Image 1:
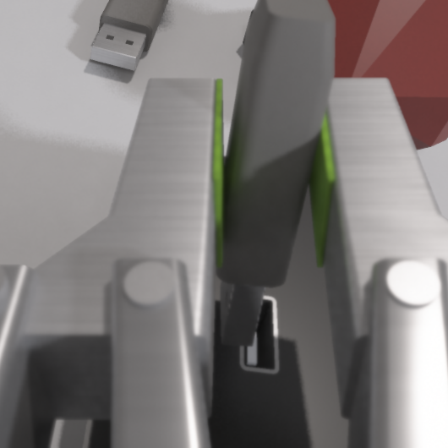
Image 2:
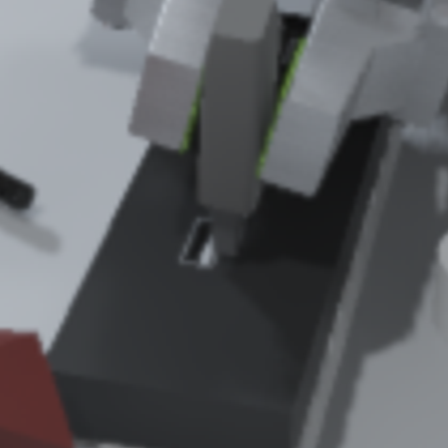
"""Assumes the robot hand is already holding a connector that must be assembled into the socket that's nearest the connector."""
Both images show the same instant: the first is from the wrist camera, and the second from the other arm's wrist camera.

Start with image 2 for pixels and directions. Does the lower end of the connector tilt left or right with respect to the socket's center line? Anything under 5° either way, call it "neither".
neither
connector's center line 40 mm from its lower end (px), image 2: [241, 55]
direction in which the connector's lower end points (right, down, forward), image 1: [-0.15, 0.87, 0.48]
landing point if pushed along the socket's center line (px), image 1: [230, 329]

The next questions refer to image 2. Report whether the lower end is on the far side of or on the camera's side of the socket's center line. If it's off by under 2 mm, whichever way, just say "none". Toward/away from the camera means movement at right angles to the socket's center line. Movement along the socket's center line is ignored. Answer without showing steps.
none

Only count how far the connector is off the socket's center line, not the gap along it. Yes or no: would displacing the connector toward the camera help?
No
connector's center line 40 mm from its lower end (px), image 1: [283, 72]
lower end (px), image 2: [231, 227]
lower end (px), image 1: [235, 316]

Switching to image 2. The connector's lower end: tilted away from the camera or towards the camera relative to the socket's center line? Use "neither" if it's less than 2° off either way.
away

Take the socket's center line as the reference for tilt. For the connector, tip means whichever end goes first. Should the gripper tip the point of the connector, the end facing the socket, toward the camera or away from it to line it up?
Toward the camera
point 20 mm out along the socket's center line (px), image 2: [205, 142]
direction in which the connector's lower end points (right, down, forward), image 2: [-0.02, 0.71, 0.70]
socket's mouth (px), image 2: [205, 241]
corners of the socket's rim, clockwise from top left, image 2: [200, 218], [227, 222], [210, 265], [182, 261]
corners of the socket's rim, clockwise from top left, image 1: [243, 296], [272, 300], [275, 370], [243, 366]

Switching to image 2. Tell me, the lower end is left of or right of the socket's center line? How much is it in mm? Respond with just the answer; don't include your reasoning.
right, 4 mm

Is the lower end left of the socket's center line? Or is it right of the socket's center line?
right
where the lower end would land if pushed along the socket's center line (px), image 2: [231, 244]
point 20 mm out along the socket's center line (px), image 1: [295, 250]

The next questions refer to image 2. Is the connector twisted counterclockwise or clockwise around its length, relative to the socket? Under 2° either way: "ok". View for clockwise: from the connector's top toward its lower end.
ok
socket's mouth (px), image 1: [258, 331]
